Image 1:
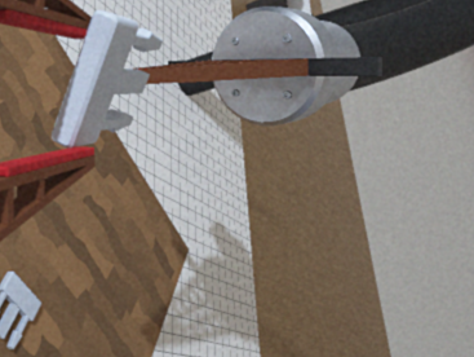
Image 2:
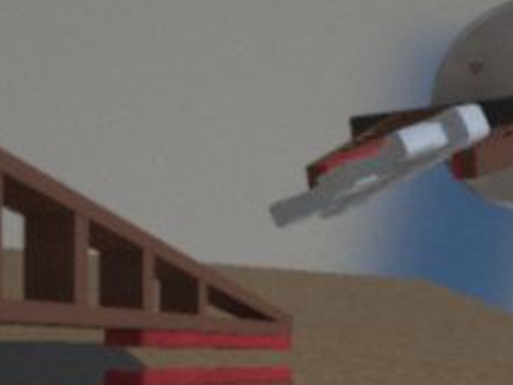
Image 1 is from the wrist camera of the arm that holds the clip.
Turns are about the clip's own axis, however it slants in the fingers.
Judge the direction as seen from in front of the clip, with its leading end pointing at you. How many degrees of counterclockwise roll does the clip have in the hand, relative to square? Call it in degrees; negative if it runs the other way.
23
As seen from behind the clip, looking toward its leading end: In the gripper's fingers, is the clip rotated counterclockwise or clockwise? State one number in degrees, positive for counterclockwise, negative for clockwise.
-23
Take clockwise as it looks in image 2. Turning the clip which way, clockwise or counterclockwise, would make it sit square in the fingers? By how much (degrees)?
Clockwise, 23°
